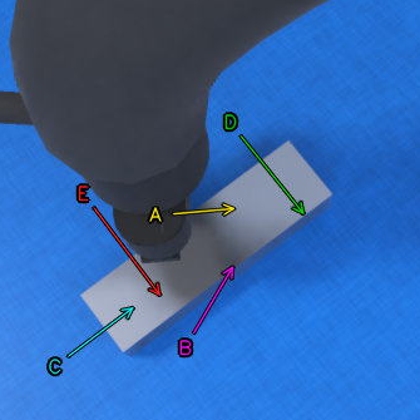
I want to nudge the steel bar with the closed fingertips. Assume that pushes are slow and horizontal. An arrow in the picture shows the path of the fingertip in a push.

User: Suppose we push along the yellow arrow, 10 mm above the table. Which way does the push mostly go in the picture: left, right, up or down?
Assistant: right

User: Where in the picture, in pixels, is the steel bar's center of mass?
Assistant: (209, 249)

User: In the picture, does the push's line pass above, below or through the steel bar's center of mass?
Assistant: Above it

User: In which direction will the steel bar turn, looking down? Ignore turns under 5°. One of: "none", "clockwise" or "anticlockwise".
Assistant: clockwise
